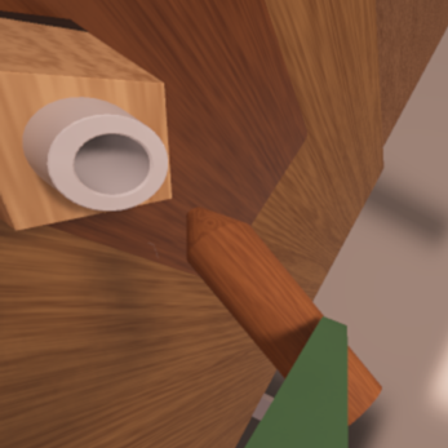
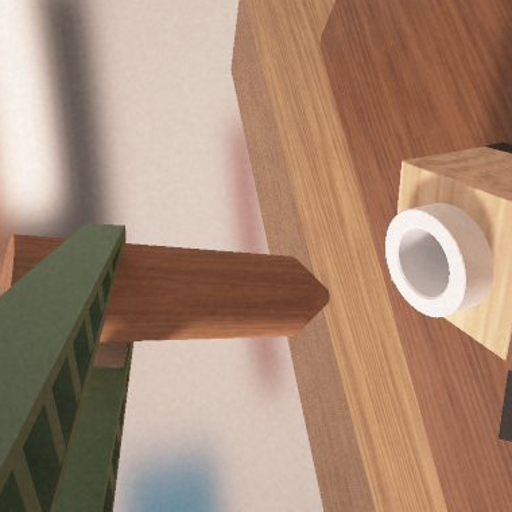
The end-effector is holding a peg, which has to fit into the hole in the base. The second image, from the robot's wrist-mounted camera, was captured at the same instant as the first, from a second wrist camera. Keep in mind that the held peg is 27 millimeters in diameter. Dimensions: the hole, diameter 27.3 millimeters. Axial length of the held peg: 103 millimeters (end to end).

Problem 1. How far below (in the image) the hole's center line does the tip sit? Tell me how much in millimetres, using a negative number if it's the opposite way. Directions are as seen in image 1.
-4
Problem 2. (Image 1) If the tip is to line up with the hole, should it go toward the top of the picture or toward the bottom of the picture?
Down
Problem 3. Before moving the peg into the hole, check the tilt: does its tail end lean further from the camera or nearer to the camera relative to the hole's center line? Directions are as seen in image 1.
Further
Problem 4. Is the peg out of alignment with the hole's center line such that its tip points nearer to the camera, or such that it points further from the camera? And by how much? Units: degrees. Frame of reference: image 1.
12.4° nearer
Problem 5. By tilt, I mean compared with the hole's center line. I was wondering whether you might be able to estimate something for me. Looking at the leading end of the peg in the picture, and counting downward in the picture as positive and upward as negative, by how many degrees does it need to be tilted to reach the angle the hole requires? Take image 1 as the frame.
+14.4°
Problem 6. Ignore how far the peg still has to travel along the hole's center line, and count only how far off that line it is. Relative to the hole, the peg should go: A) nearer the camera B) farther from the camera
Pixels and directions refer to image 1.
B
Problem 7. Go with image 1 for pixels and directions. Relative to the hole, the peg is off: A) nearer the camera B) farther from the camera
A
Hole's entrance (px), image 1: (116, 166)
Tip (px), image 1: (195, 212)
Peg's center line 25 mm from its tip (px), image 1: (235, 261)
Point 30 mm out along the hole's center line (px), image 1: (167, 204)
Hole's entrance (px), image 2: (420, 262)
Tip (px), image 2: (322, 296)
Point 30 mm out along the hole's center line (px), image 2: (357, 280)
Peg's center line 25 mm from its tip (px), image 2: (265, 295)
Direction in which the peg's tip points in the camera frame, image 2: [0.85, 0.14, 0.51]
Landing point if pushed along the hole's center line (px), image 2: (417, 269)
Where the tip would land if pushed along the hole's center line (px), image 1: (119, 157)
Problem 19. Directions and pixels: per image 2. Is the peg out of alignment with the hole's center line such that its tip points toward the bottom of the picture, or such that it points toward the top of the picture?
Down
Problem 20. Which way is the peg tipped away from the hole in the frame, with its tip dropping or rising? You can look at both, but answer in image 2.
dropping
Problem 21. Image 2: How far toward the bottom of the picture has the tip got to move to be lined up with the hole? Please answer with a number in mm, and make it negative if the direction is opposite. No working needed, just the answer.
-2
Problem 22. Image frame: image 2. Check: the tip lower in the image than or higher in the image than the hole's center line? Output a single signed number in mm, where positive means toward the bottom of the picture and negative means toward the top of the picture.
2
